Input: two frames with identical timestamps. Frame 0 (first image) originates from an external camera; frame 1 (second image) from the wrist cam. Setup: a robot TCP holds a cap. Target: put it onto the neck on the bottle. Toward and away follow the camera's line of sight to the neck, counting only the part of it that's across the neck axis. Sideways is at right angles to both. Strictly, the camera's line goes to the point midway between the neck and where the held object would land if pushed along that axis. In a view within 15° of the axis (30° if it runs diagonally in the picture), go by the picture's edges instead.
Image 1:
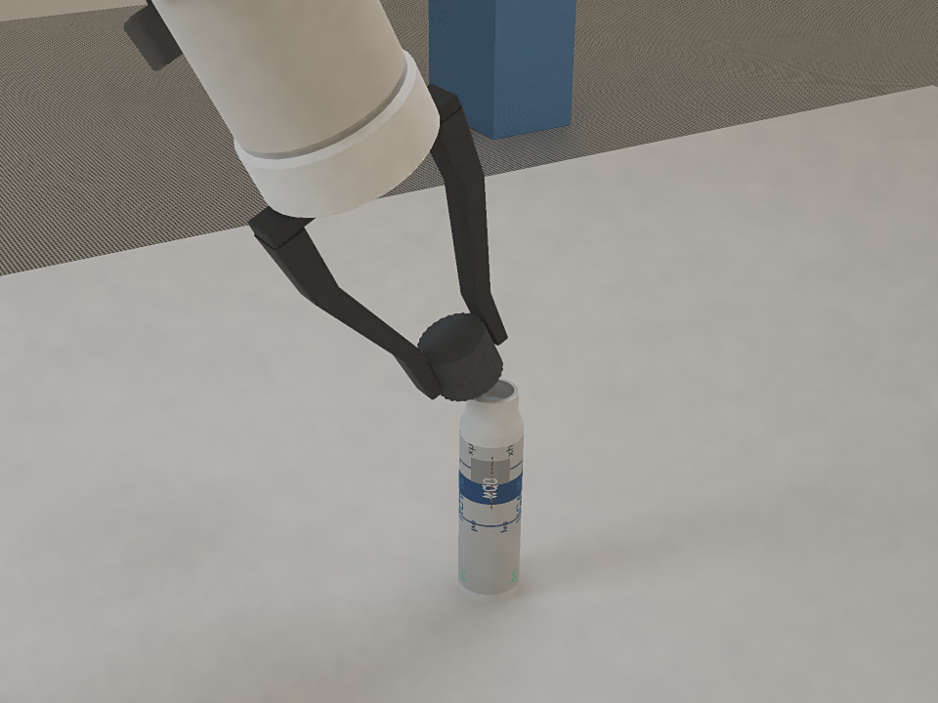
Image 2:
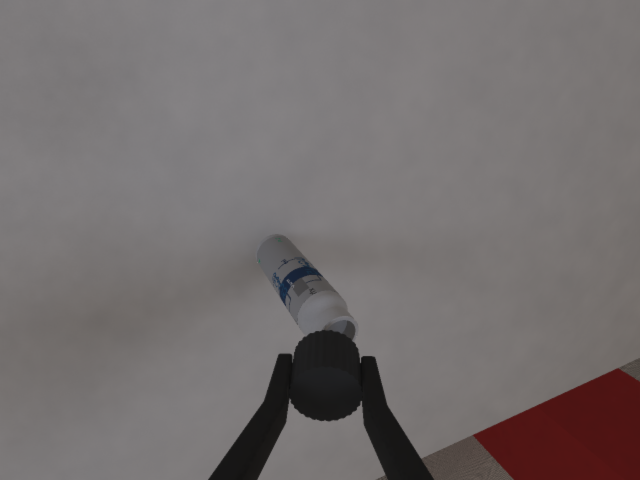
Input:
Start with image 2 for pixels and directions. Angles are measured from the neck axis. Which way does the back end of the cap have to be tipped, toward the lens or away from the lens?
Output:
Away from the lens
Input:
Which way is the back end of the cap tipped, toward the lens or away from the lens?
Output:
Toward the lens
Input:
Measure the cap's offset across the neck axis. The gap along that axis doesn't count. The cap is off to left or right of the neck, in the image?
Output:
Left
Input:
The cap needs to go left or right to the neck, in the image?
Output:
Right
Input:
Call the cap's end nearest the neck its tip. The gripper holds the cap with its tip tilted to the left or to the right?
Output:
The tip is tilted to the right.
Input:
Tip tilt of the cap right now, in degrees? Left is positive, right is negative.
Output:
-23°
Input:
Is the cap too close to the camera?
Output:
Yes.
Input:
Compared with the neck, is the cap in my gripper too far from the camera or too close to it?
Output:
It's too close to the camera.
